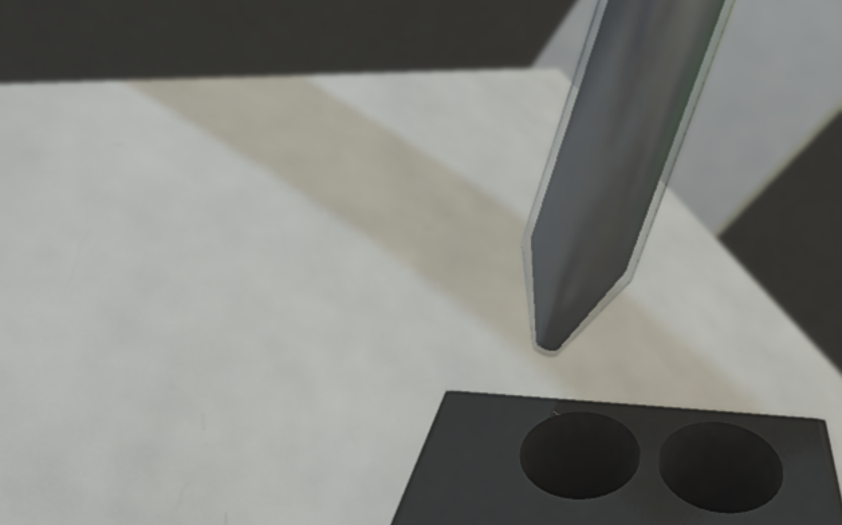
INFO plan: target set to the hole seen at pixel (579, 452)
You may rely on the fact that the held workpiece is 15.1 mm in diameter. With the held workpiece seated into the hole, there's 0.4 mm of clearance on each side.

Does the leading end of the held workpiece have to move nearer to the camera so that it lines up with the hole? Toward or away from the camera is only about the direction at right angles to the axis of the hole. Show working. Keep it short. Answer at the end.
Tip at [545, 349], hole at [579, 452]
Gap along the axis ≈ 12.0 mm
Pushed straight in, it lands at [548, 419]
Its miss has a component of 34.2 px further from the camera
Scale that way ≈ 5.22 px/mm
Offset = 34.2 / 5.22 = 6.6 mm
So: Yes
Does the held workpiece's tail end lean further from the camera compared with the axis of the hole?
Yes
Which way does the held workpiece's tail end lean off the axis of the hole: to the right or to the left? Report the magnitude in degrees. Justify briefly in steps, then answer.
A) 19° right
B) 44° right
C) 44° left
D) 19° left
Tip at [545, 349]
30 mm back along its center line: [618, 138]
If it were straight, that would be at [536, 139]
The difference has a component of 82.9 px to the right
At about 8.42 px/mm, that's 82.9 / 8.42 = 9.8 mm
Its tail end leans asin(9.8 / 30) = 19° that way, so its tip points to the left
So: A
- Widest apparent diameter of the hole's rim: 120 px
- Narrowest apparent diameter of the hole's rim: 87 px
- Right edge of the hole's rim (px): [640, 450]
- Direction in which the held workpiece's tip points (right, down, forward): [-0.30, 0.91, 0.29]
